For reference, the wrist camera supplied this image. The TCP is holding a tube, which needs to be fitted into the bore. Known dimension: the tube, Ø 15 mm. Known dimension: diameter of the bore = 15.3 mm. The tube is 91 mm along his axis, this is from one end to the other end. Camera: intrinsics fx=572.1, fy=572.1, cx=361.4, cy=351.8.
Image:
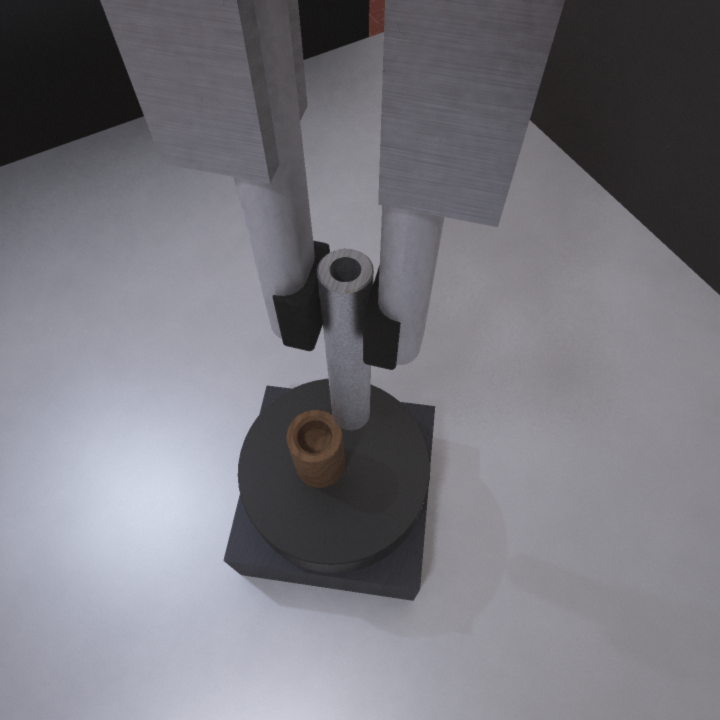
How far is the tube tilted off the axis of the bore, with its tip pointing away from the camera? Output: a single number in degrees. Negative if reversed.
-1
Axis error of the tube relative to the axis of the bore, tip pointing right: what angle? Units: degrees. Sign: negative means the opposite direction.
-1
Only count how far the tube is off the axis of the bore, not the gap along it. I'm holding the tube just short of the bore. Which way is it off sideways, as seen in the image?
Right.
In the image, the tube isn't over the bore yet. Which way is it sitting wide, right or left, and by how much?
Right, 16 mm
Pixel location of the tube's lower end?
[351, 412]
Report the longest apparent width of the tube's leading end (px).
37 px
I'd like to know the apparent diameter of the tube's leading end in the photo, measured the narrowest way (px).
34 px
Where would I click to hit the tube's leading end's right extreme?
[369, 410]
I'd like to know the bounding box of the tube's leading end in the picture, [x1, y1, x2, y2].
[332, 396, 369, 430]
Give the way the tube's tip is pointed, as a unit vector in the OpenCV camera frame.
[0.00, 0.51, 0.86]
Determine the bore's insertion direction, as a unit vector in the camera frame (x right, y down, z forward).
[0.01, 0.49, 0.87]
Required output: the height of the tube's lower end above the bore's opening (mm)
21 mm
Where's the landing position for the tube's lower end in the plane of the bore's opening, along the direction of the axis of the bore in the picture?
[352, 432]
